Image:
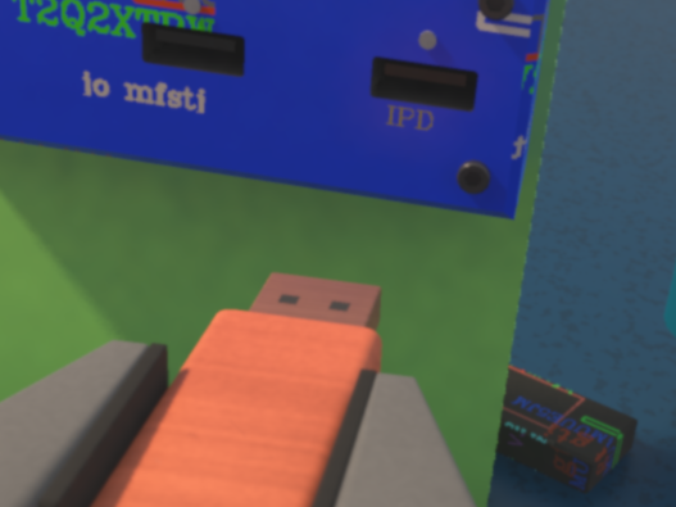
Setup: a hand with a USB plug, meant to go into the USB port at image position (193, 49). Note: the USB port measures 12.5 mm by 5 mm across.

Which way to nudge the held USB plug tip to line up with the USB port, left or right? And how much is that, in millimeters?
Left, 19.9 mm

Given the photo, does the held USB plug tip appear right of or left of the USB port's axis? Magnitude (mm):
Right, 19.9 mm

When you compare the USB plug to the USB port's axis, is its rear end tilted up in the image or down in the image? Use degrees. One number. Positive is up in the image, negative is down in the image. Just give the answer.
0

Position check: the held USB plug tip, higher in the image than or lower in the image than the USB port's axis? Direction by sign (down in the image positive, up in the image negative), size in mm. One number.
20.1

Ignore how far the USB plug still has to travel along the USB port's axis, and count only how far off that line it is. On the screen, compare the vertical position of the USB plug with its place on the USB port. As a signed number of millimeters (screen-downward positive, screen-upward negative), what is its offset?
+20.1 mm

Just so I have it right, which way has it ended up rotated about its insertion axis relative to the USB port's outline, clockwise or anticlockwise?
Anticlockwise

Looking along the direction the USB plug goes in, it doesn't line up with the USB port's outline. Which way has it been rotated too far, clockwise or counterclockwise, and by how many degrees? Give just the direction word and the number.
counterclockwise 2

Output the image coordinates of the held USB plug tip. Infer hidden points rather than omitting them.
(326, 296)

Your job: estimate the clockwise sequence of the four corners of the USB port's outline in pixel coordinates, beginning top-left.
(141, 20), (245, 36), (244, 77), (142, 62)

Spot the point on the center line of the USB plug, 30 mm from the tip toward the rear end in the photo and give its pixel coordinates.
(247, 457)

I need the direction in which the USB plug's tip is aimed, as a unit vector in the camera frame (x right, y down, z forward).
[0.12, -0.47, 0.87]

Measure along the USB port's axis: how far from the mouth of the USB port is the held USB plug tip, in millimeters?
22.4 mm

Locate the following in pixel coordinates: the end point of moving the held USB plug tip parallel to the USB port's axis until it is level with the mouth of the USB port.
(366, 214)

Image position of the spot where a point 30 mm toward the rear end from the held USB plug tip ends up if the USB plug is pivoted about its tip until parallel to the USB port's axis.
(247, 457)

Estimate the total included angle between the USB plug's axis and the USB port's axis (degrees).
0°
